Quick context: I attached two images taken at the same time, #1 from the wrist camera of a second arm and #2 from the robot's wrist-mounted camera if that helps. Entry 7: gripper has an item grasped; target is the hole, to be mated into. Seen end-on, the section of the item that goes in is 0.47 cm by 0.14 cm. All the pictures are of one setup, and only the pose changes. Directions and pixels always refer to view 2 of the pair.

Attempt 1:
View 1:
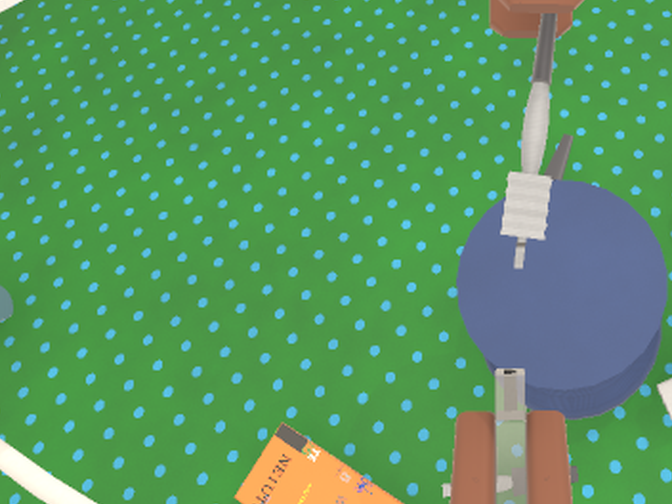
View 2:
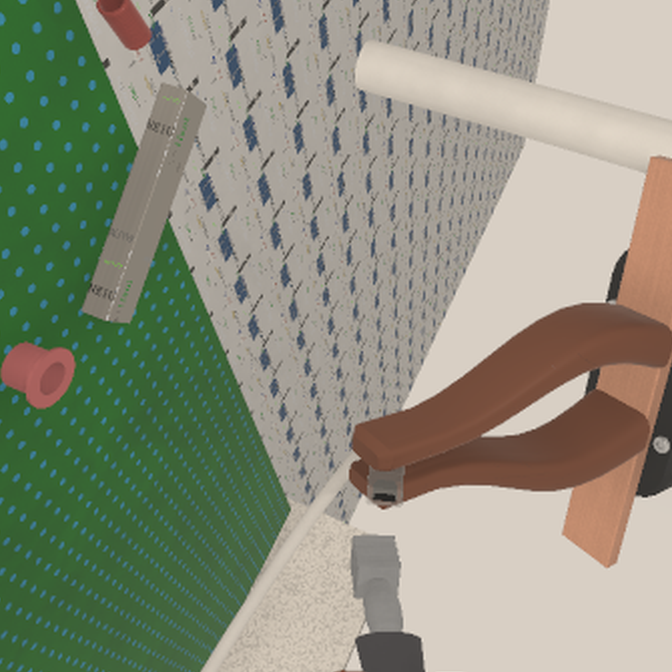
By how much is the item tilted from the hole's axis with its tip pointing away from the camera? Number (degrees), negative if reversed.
+7.7
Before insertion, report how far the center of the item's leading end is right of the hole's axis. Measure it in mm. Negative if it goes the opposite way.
-2.5
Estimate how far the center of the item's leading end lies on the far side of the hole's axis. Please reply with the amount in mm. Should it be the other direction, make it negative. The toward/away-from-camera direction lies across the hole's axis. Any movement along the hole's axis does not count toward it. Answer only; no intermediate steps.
-1.6
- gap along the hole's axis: 15.4 mm

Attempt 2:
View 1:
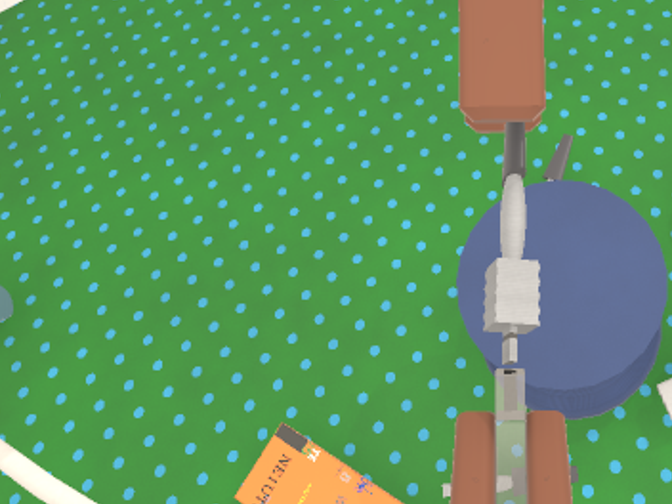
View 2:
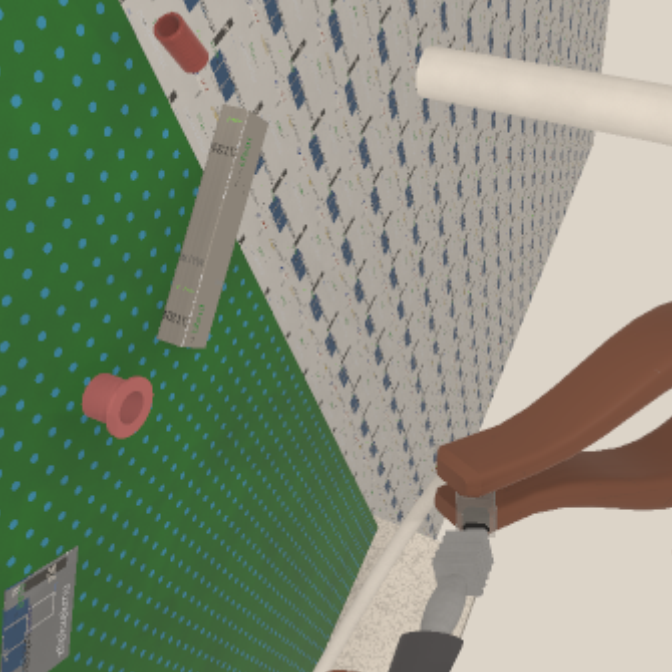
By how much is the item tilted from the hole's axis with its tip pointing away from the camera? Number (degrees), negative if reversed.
+2.7
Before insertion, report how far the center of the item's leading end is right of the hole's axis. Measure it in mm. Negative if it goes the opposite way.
0.0
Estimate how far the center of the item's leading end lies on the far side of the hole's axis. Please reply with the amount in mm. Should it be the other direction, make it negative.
0.0
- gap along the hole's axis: 1.2 mm

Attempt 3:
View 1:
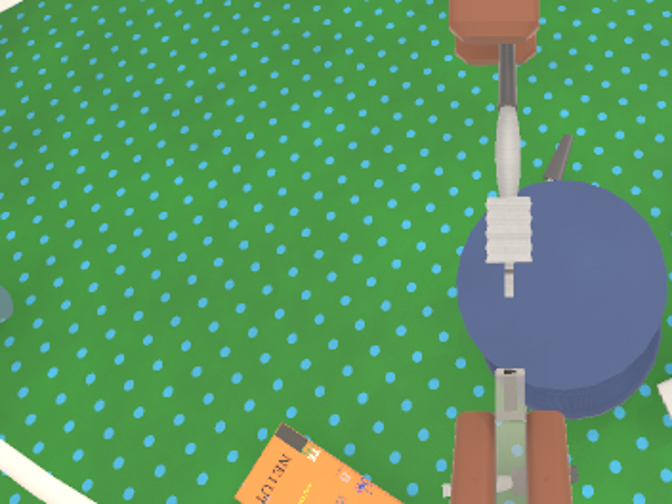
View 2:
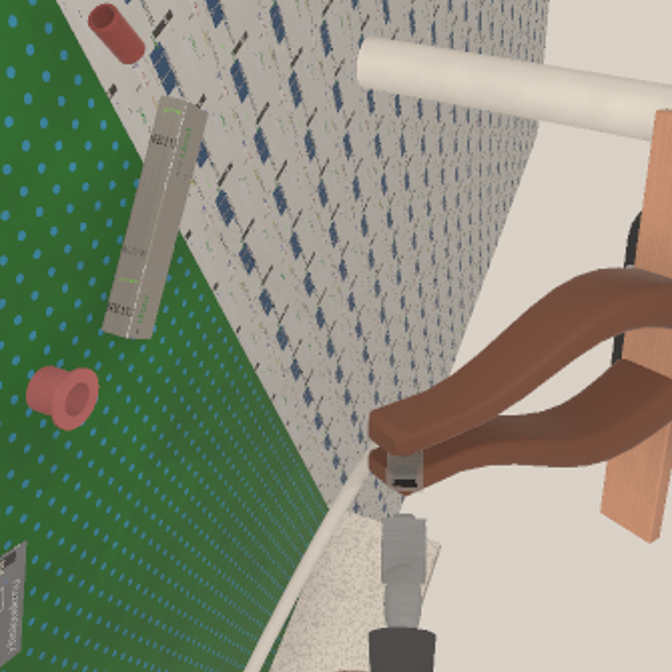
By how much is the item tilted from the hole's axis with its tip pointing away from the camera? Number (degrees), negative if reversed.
0.0
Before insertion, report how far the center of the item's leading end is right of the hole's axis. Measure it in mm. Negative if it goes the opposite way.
0.0
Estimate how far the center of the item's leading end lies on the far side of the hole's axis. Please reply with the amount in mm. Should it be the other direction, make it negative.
0.0
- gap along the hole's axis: 10.9 mm

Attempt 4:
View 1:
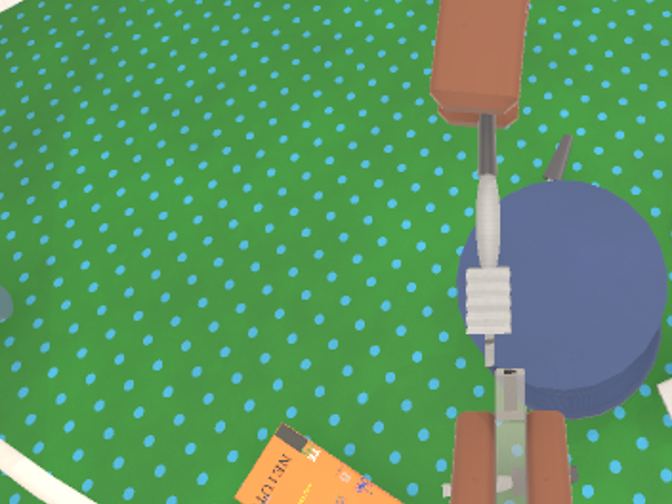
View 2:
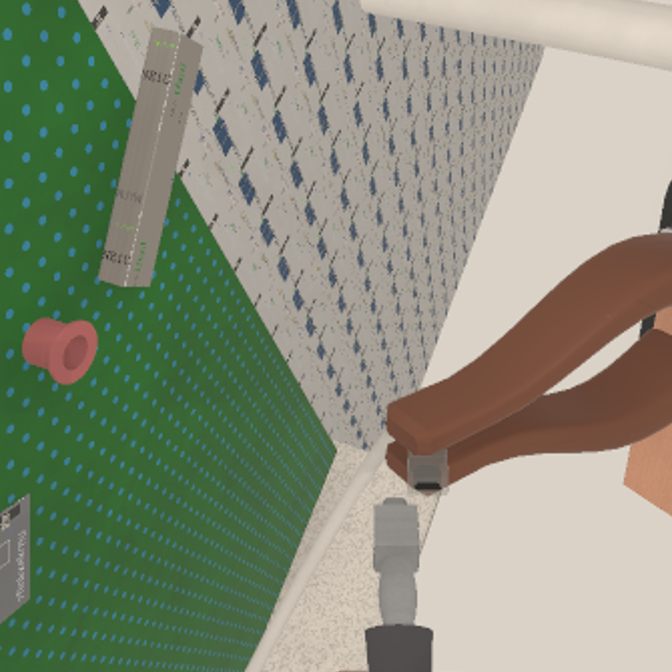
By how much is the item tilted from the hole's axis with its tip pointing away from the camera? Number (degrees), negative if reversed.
-0.5
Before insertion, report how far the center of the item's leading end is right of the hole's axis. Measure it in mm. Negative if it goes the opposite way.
-6.3
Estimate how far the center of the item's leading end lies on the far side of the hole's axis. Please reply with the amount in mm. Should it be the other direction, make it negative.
+3.1
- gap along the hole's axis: 0.4 mm
